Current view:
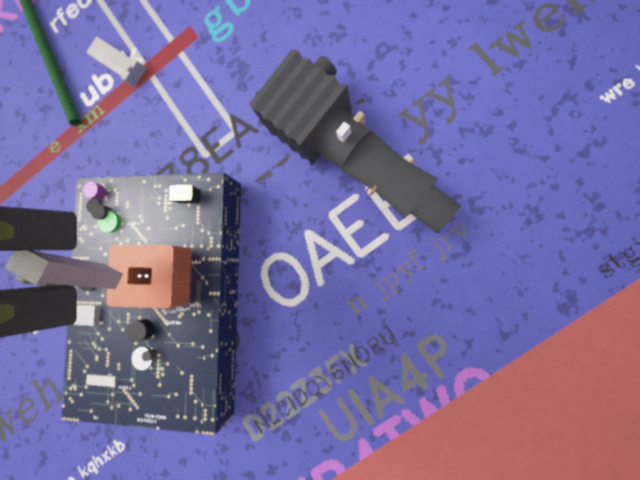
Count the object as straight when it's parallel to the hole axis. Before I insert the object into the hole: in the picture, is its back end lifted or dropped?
Lifted

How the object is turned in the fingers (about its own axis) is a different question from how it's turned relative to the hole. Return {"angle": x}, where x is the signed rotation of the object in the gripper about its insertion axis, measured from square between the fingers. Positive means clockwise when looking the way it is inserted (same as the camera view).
{"angle": 22}

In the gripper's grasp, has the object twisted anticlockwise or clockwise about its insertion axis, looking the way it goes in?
Clockwise

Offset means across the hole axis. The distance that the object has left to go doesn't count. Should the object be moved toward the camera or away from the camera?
toward the camera

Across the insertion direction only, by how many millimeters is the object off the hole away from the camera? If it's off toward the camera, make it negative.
+1.4 mm

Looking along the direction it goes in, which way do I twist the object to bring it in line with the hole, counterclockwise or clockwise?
Twist it 22° counterclockwise.
